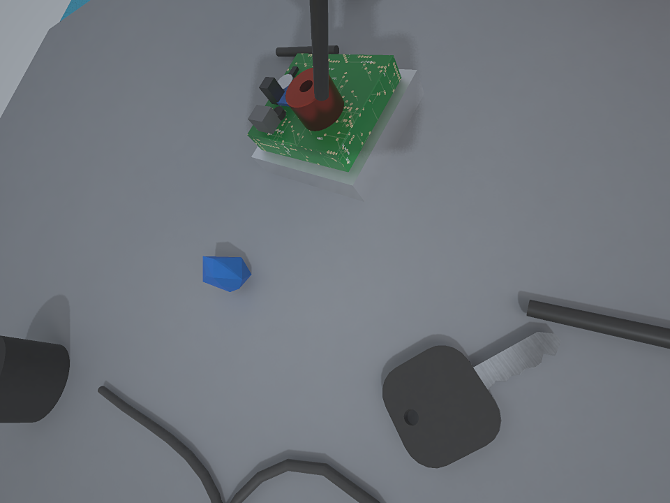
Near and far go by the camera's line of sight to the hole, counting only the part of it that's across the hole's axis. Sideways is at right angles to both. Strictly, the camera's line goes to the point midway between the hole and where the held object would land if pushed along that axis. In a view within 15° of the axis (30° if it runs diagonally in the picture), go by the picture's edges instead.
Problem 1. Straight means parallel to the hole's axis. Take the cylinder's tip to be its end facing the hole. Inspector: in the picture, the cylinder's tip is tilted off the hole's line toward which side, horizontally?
Left
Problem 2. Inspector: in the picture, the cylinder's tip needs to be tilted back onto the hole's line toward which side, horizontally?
Right
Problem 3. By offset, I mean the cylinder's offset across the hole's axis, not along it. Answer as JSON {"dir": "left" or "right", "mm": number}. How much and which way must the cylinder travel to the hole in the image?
{"dir": "left", "mm": 2.5}
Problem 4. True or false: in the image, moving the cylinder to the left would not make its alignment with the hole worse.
True
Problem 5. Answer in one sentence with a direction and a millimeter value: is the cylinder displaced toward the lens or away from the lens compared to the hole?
It is displaced 12.5 mm toward the lens.
